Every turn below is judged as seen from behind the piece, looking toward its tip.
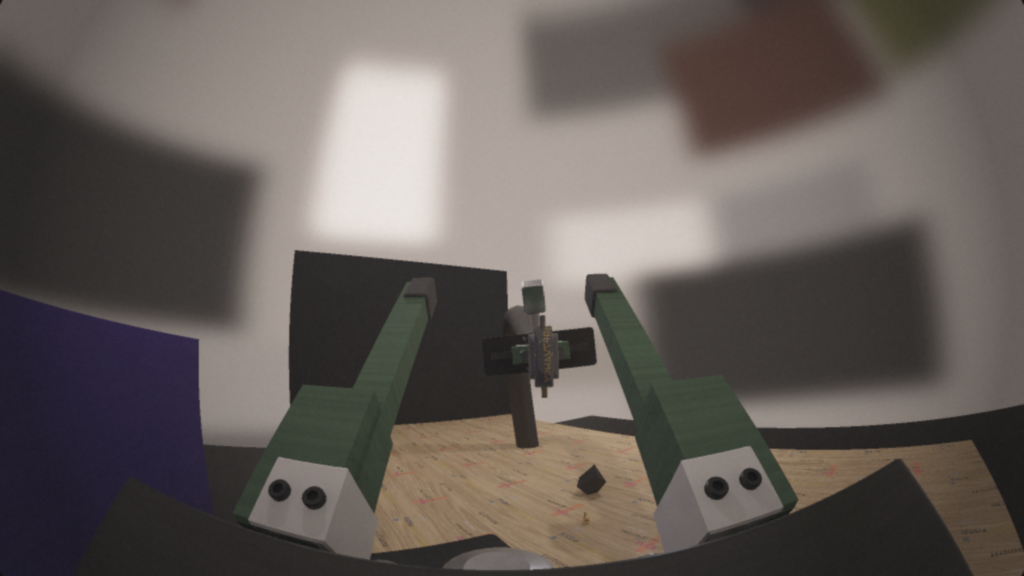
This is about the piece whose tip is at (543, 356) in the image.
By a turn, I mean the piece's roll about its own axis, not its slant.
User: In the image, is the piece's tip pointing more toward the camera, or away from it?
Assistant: toward
